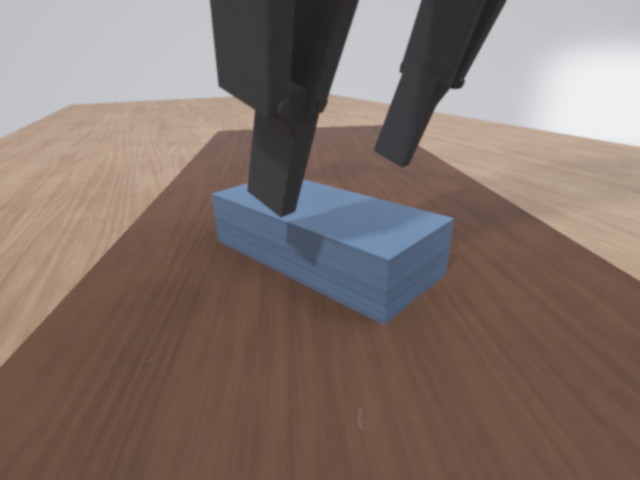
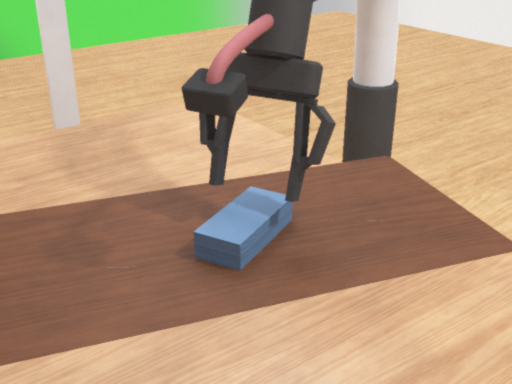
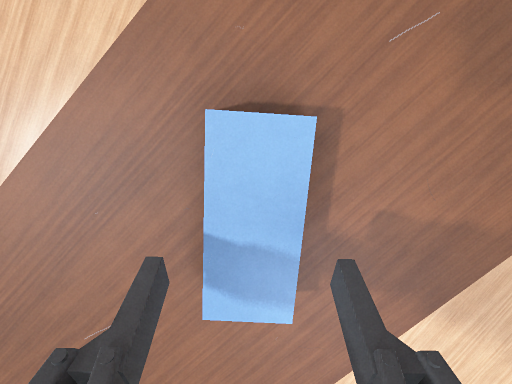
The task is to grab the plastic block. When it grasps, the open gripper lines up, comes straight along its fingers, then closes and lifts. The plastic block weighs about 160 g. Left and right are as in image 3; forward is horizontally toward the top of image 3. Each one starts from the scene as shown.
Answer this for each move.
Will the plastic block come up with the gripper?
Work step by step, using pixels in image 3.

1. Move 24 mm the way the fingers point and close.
Open fingertips: (178, 234) and (323, 236)
Their height above the table: 24 mm
Way in: clear.
The fingers overlap it by 9 mm from their tips.
Width at the pads: 52 mm
Once gripped, the pads press on it head-on.
Weight: about 160 g
Center of mass: (253, 218)
The pads can hold that.
Answer: Yes.

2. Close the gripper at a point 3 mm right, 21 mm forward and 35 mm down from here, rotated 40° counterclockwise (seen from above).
Open fingertips: (204, 245) and (310, 162)
Their height above the table: 12 mm
Way in: a finger hits the plastic block at (208, 287).
Answer: No.

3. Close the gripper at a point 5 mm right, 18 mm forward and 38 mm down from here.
Open fingertips: (192, 208) and (325, 210)
Their height above the table: 8 mm
Way in: clear.
The fingers overlap it by 25 mm from their tips.
Width at the pads: 52 mm
Once gripped, the pads press on it head-on.
Weight: about 160 g
Center of mass: (253, 218)
The pads can hold that.
Answer: Yes.
